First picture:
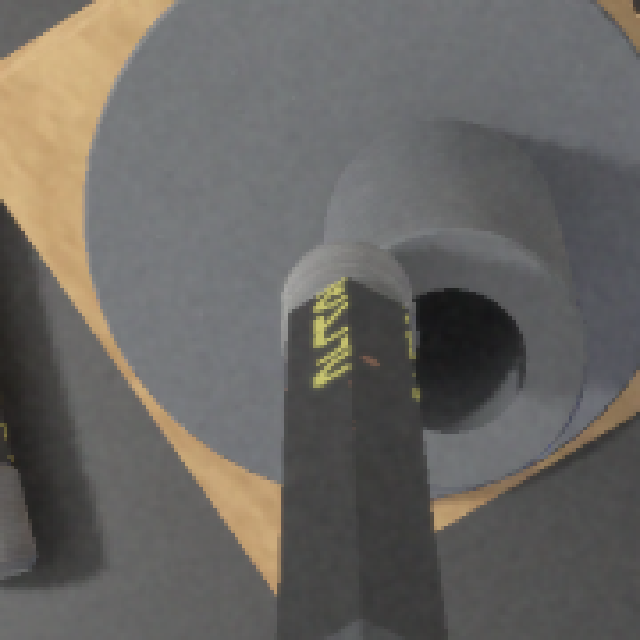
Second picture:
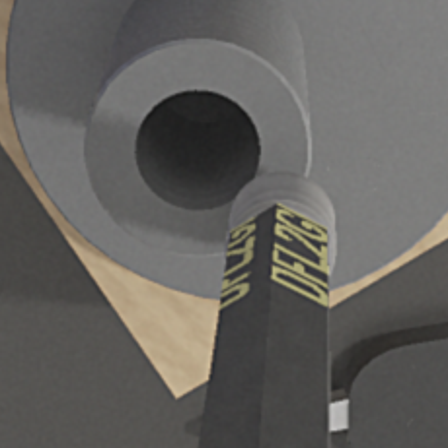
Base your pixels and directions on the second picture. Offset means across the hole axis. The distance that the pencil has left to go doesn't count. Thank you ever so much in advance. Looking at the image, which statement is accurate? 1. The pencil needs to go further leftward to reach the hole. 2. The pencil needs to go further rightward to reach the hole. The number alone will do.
1

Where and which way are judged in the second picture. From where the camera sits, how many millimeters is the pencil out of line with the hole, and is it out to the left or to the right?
8.7 mm, to the right

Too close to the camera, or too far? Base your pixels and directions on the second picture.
Too far.

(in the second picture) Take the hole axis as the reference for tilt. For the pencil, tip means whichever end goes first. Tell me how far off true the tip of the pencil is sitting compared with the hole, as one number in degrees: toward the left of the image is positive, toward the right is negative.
-2°

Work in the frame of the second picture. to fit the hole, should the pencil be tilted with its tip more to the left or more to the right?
left

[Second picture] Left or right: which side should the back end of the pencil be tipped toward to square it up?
Right
